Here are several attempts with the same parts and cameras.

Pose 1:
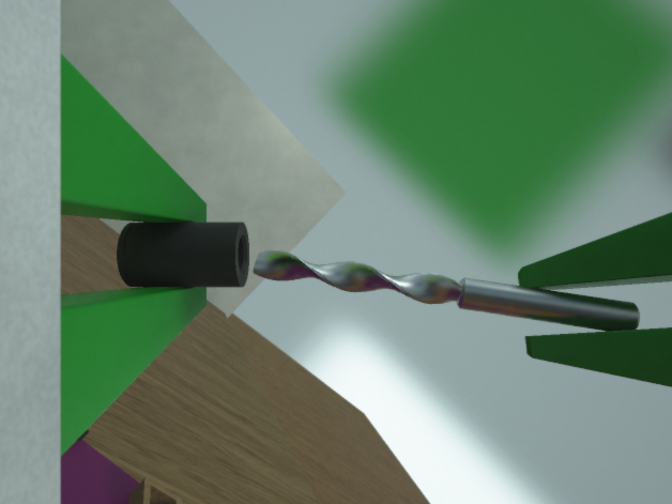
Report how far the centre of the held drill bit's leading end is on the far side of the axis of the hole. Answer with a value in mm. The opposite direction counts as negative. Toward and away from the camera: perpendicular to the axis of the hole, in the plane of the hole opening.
13.6
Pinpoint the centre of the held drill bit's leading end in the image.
(257, 262)
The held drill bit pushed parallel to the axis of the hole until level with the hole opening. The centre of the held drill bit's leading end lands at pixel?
(254, 262)

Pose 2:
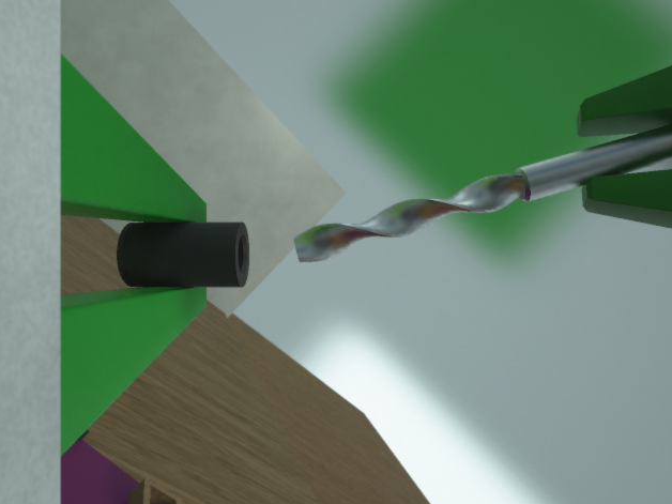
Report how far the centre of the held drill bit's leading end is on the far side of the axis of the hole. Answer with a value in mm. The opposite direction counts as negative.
-4.8
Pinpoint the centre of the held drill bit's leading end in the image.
(296, 249)
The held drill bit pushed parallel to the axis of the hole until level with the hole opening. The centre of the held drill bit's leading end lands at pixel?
(237, 249)

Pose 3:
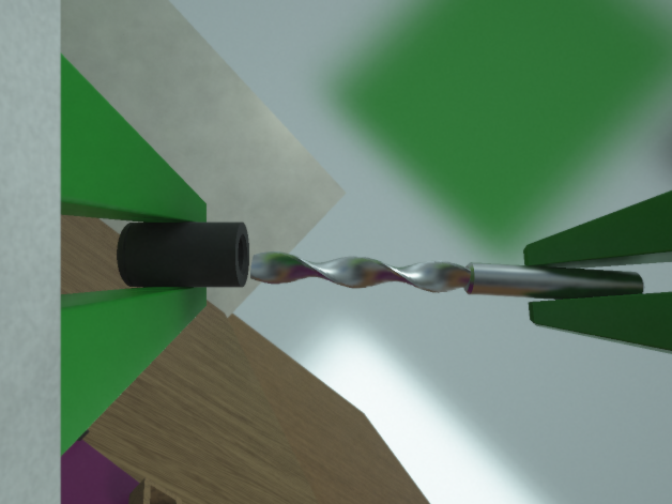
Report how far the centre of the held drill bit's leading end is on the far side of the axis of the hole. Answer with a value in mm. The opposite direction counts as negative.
3.6
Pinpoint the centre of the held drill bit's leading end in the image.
(252, 266)
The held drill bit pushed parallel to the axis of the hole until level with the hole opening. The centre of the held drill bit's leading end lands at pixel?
(246, 266)

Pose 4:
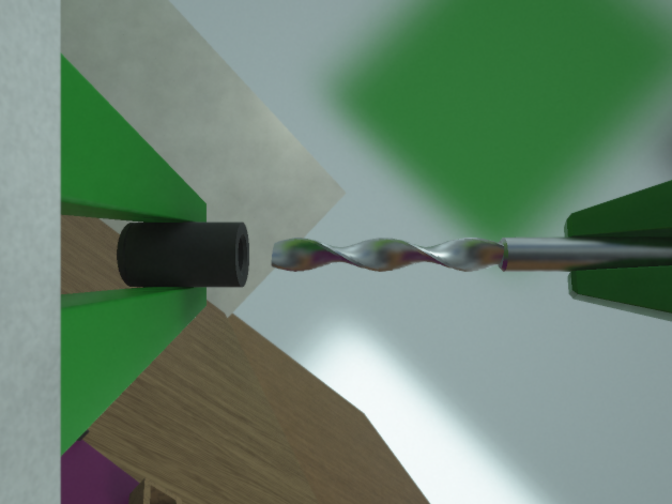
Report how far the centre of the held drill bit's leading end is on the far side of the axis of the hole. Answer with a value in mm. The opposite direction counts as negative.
0.0
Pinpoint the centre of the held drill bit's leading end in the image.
(273, 254)
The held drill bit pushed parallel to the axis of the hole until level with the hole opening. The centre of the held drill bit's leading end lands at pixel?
(242, 254)
